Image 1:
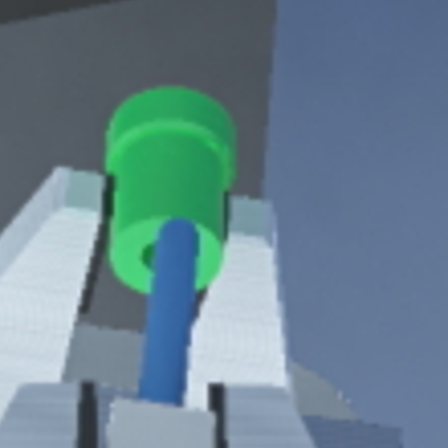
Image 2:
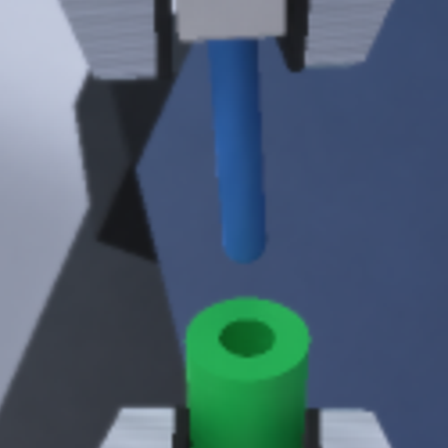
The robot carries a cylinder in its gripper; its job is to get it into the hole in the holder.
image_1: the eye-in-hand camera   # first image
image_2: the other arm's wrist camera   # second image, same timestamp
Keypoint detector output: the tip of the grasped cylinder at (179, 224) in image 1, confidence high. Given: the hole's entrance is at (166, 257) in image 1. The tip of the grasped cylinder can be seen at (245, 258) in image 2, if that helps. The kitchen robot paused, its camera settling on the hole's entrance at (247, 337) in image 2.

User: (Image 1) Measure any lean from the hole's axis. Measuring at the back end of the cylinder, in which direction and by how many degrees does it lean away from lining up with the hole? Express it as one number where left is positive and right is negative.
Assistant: +3°
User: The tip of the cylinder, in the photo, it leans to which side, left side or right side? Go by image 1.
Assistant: right
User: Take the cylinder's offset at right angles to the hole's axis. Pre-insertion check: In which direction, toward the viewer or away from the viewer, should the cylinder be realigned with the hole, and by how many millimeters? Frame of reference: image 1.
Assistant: Away from the viewer, 10 mm
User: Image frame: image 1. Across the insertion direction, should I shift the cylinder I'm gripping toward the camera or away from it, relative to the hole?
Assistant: I should shift it away from the camera.
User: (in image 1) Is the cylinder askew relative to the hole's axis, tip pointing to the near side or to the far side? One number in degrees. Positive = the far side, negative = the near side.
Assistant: 0
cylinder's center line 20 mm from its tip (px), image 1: (166, 350)
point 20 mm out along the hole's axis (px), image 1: (161, 379)
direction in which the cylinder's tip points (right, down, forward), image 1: [0.08, -0.77, 0.63]
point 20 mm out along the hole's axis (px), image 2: (248, 194)
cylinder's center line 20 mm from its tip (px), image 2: (236, 113)
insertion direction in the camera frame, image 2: [-0.01, 0.72, 0.70]
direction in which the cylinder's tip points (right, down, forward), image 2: [0.04, 0.71, 0.70]
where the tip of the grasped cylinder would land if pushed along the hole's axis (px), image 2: (245, 283)
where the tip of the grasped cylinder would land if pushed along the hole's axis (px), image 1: (180, 202)
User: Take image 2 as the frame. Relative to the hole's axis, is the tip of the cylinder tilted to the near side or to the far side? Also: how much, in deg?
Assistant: 0°
